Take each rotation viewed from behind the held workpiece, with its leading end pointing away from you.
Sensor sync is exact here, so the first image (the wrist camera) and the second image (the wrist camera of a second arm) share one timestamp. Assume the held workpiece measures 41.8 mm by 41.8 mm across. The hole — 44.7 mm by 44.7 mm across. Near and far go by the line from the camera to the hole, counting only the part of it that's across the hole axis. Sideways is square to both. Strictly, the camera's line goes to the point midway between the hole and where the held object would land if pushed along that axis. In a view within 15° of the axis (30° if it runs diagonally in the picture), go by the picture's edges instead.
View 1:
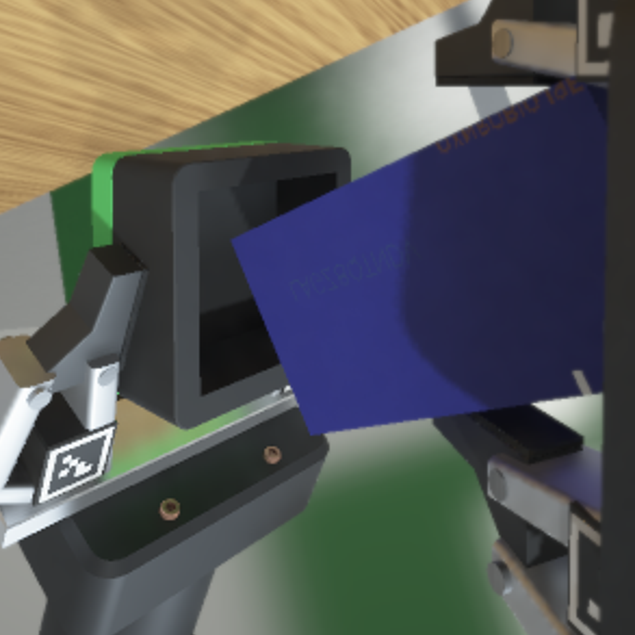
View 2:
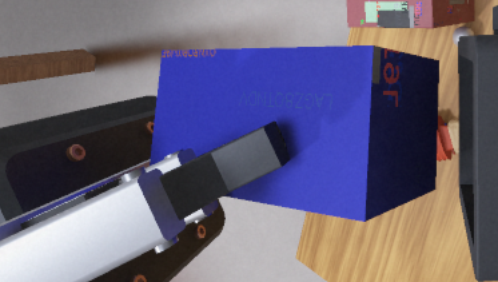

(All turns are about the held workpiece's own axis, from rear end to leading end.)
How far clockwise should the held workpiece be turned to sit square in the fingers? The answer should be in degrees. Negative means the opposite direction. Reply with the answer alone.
8
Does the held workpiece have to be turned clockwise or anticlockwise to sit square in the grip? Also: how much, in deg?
Clockwise, 8°
